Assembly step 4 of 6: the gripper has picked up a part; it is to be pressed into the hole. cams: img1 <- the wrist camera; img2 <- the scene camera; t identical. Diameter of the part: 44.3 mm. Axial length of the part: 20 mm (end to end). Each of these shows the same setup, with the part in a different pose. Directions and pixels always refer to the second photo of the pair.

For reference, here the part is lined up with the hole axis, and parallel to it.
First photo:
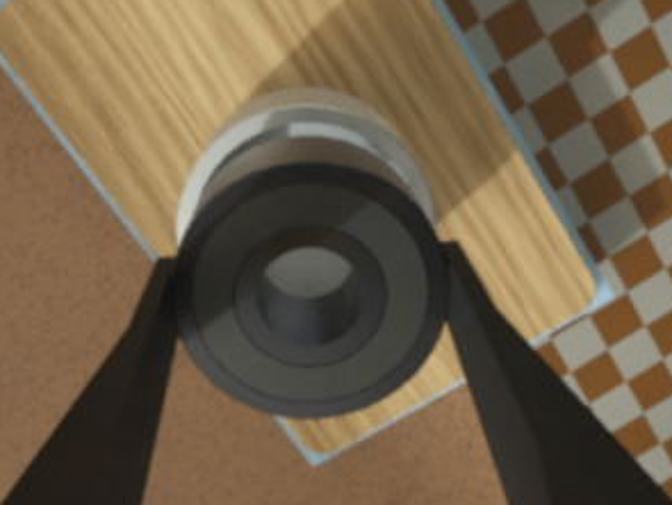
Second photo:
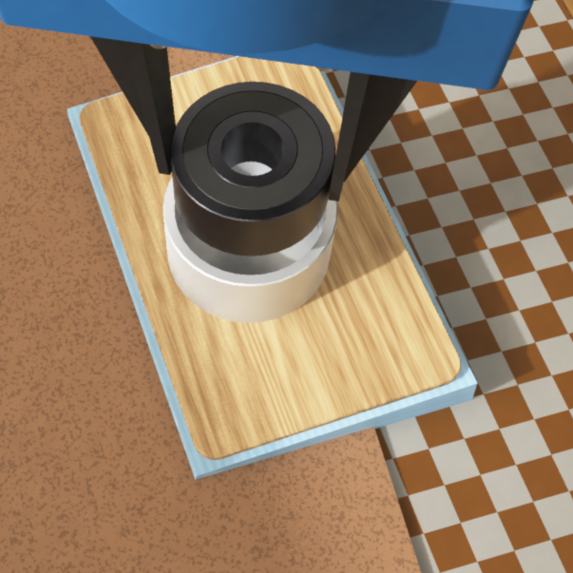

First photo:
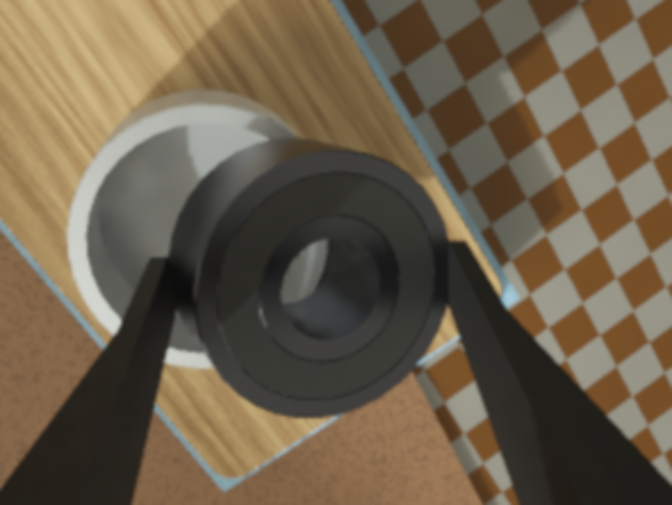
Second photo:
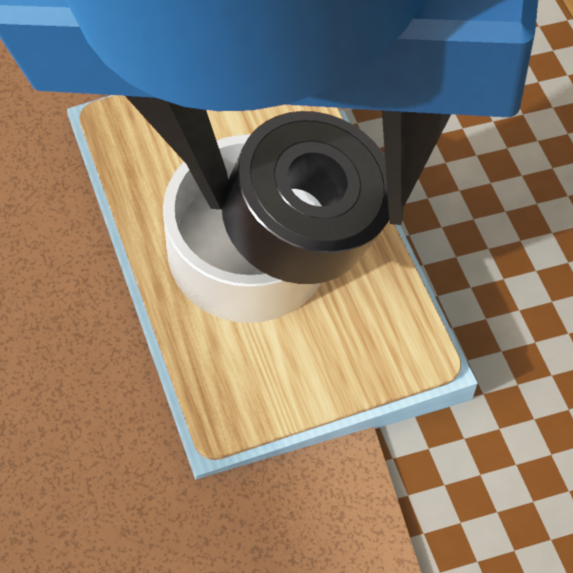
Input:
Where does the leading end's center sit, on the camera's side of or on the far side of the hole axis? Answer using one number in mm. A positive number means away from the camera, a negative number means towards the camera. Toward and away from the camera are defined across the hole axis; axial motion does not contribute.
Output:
-4.2

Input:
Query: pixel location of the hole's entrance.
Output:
(249, 207)

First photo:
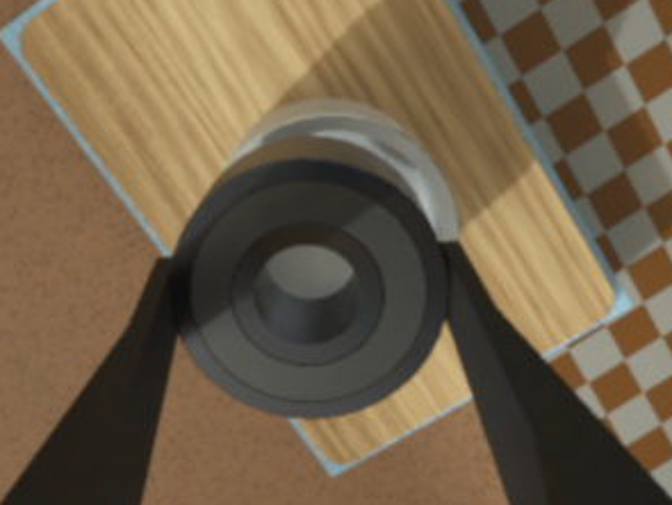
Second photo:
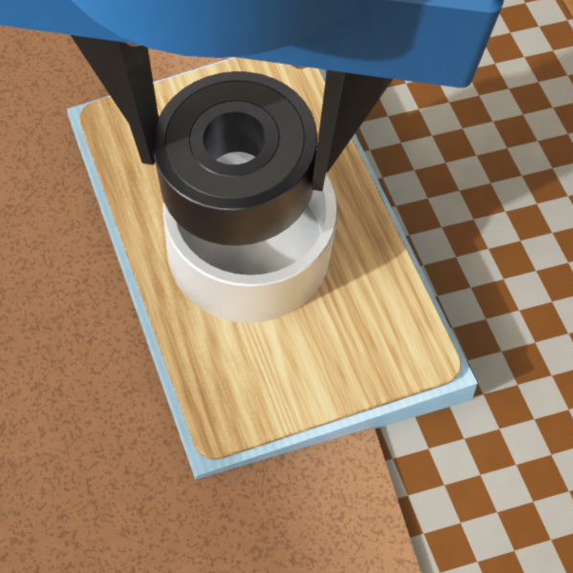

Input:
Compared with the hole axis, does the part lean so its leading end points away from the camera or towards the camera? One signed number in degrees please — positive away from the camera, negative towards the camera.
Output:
0

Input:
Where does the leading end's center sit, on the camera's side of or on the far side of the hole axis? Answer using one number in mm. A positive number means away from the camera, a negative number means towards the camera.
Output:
2.3

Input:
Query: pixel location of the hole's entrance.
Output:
(249, 207)

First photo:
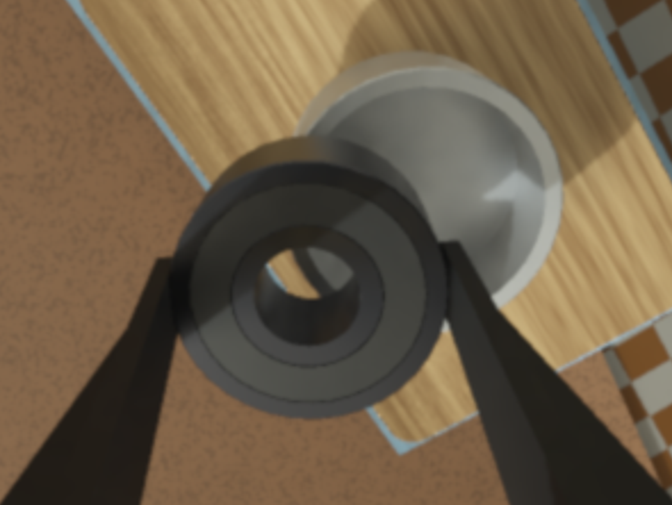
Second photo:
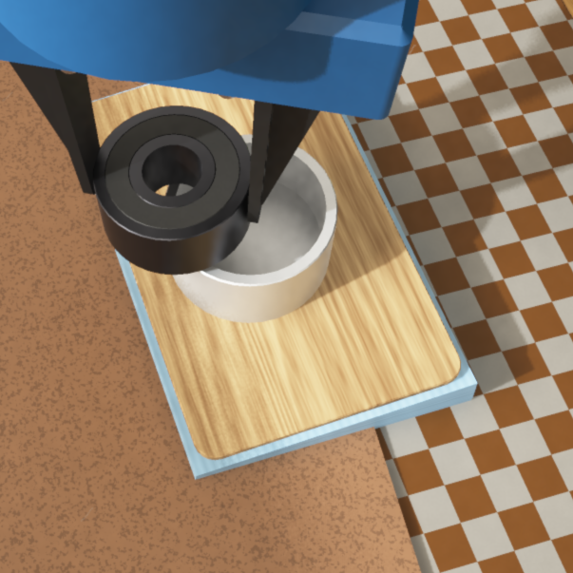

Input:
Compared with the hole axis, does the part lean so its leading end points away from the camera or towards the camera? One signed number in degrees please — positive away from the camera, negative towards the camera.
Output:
-2

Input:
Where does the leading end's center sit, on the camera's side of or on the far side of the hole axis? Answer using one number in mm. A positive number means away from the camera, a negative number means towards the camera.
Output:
-1.9

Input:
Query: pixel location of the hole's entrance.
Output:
(249, 207)

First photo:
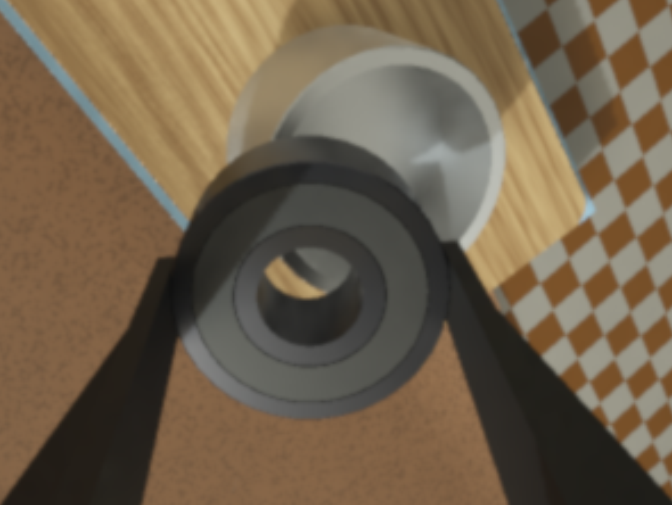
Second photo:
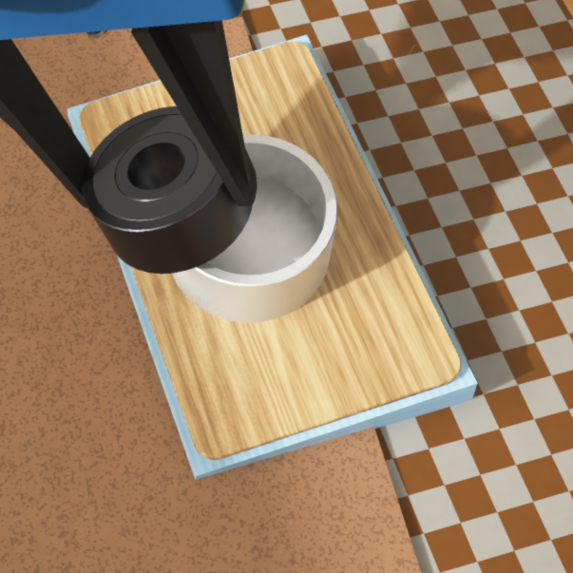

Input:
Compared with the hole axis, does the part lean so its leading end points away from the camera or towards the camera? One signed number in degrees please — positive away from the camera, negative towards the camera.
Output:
-10

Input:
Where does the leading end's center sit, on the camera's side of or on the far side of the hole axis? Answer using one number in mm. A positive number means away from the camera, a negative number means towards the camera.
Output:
-4.7

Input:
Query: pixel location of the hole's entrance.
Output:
(249, 207)

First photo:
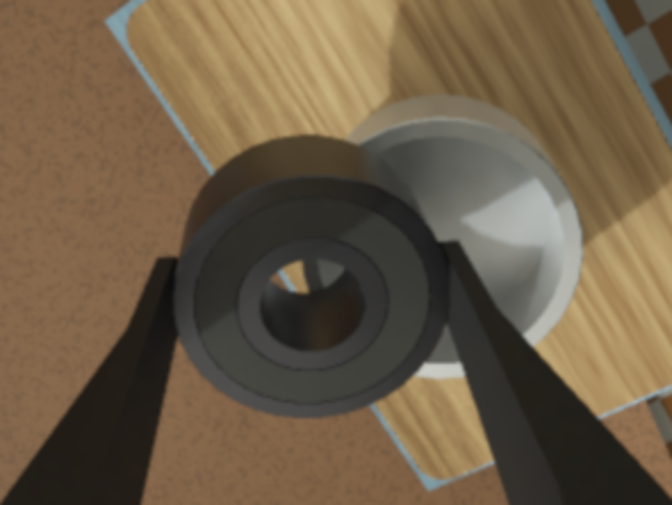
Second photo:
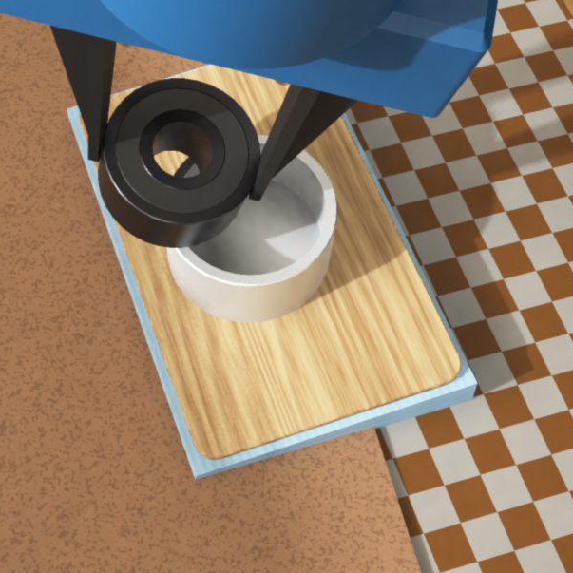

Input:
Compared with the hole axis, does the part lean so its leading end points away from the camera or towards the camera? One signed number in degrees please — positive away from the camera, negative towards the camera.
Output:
9

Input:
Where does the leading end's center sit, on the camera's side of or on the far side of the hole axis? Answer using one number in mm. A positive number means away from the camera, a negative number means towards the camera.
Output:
7.9

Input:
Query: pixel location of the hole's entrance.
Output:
(249, 207)
